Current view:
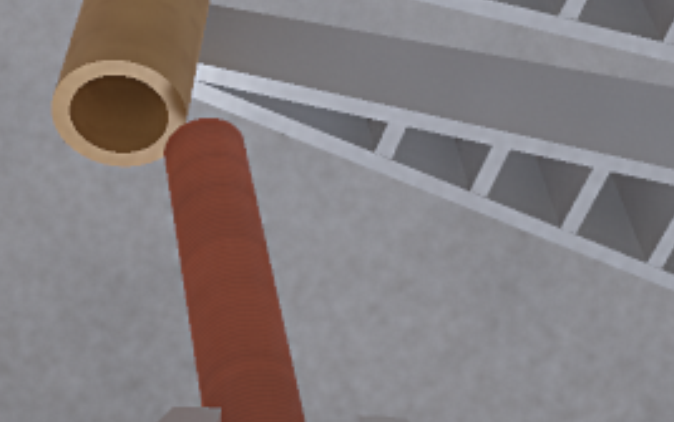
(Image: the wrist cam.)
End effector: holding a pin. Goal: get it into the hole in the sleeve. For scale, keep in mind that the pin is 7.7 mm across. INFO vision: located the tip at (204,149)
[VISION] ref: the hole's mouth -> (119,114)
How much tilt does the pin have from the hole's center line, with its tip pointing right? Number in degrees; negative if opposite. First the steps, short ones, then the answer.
Tip at (204,149)
30 mm back along its center line: (249,393)
If it were straight, that would be at (161,399)
The difference has a component of 85.4 px right
At about 12.63 px/mm, that's 85.4 / 12.63 = 6.8 mm
Its tail end leans asin(6.8 / 30) = 13° that way, so its tip points left
Answer: -13

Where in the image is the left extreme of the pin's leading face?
(164,147)

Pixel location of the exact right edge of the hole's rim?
(168,123)

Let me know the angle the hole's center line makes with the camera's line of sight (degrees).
40 degrees

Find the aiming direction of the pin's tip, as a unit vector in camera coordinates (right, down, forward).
[-0.22, -0.49, 0.85]

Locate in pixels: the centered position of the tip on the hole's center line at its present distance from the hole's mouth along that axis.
(112,142)

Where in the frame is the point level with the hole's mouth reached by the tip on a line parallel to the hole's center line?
(209,121)
